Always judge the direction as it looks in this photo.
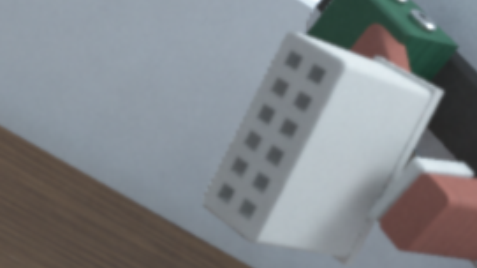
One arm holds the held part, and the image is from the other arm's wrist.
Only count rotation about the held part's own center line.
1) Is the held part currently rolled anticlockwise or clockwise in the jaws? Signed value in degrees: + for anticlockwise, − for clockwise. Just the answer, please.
17
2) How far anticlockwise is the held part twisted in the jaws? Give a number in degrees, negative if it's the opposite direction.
17
